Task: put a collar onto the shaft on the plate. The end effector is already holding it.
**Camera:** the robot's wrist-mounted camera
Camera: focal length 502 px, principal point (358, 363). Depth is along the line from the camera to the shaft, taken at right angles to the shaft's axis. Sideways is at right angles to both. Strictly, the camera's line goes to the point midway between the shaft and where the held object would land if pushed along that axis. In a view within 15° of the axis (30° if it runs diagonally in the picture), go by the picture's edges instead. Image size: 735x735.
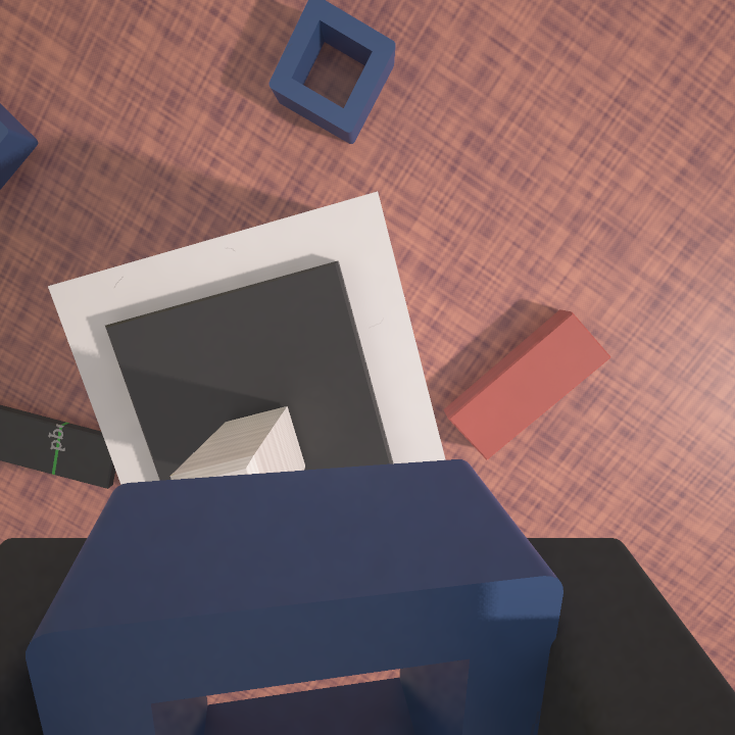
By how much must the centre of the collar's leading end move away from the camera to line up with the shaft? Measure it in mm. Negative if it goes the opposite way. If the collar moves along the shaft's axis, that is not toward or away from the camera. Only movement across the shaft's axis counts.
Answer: 12.0
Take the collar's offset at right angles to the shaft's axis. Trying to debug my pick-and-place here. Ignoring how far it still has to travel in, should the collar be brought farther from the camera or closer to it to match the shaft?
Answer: Farther
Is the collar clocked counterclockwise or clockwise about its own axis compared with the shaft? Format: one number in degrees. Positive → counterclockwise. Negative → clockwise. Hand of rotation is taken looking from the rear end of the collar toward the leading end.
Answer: -15
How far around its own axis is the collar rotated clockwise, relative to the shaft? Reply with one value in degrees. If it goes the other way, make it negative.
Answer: 15
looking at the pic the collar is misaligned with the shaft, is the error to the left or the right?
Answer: to the right
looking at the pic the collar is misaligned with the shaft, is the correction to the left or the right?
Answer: to the left
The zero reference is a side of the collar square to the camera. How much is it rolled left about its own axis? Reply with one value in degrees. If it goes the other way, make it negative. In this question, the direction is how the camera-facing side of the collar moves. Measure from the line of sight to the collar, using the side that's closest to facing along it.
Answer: -3
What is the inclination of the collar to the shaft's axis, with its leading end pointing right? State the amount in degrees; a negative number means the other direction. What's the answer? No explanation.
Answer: -14
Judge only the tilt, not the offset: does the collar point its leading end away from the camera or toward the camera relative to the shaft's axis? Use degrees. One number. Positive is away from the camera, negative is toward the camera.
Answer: -2
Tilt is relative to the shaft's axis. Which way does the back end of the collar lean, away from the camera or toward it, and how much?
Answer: Away from the camera, 2 degrees.
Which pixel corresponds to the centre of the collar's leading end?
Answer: (304, 613)
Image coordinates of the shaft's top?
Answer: (222, 510)
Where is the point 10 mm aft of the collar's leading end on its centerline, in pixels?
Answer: (313, 712)
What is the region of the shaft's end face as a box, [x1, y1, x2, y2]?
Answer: [177, 468, 267, 550]
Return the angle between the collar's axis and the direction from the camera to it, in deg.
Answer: 44 deg
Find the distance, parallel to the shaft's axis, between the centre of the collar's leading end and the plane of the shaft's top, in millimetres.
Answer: 31.2 mm
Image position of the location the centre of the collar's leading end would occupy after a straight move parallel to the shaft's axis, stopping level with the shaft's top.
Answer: (333, 481)
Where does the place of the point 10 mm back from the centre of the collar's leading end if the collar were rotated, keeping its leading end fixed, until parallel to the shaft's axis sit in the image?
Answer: (286, 701)
